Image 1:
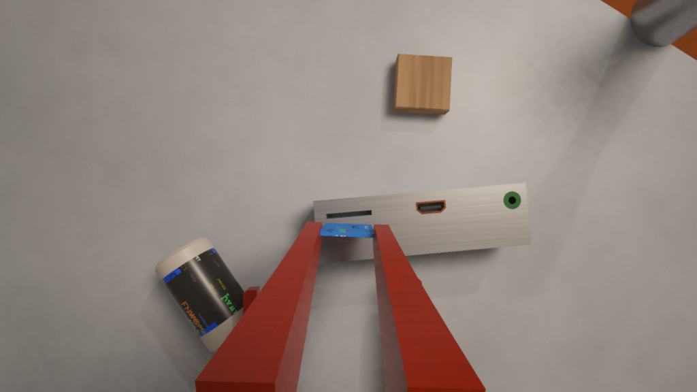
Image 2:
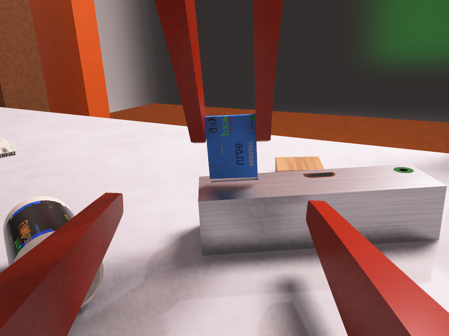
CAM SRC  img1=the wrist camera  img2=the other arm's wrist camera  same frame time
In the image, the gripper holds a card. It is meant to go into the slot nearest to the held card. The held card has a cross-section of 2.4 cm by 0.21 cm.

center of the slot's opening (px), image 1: (349, 214)
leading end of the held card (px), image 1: (348, 225)
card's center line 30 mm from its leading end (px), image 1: (347, 233)
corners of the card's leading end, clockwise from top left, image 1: (326, 222), (371, 224), (371, 228), (325, 226)
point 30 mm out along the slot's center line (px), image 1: (349, 216)
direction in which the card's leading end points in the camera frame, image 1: [0.00, -0.04, 1.00]
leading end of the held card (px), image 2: (233, 177)
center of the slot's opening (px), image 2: (234, 180)
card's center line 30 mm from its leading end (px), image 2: (230, 119)
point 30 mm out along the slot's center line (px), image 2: (232, 123)
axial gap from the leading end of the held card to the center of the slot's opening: 4 mm
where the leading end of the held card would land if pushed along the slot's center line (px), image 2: (234, 184)
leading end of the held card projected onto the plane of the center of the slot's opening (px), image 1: (348, 225)
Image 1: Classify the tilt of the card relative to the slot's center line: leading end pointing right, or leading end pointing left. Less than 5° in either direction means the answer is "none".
none
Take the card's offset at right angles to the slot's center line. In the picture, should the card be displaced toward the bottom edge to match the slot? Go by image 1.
No
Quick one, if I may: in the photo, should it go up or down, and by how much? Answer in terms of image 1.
Up, 6 mm
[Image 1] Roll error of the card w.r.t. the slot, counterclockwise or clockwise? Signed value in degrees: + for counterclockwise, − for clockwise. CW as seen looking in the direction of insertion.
-7
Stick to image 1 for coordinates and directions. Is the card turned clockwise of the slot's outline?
Yes.
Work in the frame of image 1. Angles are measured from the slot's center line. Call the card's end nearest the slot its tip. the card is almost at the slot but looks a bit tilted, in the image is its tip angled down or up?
its tip is angled up.
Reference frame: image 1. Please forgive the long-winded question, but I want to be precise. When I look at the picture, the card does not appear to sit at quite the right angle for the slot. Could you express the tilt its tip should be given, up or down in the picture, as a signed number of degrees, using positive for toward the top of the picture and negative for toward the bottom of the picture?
-3°
